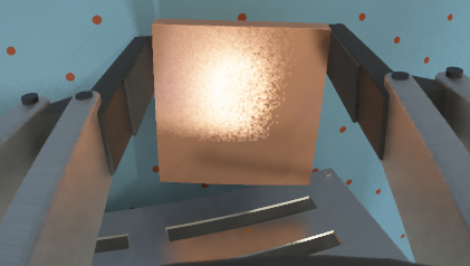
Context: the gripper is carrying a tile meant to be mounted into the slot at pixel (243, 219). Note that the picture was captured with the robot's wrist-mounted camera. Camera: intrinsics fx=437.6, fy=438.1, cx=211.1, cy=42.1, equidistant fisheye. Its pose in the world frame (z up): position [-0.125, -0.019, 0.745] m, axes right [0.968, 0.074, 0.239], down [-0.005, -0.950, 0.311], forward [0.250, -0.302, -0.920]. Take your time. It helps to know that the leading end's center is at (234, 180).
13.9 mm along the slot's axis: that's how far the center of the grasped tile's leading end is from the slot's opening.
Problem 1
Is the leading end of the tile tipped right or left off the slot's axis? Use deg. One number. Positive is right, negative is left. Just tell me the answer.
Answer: -4
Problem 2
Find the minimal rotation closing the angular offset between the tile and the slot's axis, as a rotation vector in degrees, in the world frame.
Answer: [-3, 0, 3]
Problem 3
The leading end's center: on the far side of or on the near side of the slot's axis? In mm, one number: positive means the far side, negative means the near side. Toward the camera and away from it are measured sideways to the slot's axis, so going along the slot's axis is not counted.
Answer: 9
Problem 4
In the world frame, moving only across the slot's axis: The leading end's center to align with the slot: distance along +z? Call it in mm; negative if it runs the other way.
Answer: 10
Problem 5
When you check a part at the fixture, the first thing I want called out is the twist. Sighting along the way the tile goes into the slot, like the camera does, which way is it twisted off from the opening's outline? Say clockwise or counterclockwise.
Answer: clockwise
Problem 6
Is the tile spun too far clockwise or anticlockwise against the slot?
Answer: clockwise
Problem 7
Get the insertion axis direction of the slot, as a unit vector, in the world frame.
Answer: [0.13, -0.99, 0.00]
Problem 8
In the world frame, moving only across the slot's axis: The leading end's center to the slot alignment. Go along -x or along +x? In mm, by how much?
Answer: 0 mm
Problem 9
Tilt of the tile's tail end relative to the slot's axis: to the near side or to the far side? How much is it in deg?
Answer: 2° to the near side
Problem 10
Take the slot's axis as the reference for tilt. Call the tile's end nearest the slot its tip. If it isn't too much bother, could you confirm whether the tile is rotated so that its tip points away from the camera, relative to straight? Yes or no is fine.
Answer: Yes
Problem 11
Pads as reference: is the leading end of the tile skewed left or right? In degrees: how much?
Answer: 5° left
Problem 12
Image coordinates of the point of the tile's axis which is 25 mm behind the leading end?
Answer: (237, 129)
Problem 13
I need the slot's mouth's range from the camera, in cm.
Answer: 18.5 cm
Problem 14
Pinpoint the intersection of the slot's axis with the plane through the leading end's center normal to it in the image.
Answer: (242, 193)
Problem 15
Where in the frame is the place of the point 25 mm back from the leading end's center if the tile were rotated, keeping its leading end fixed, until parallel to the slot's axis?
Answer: (232, 128)
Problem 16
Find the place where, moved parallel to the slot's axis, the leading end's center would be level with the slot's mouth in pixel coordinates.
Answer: (235, 205)
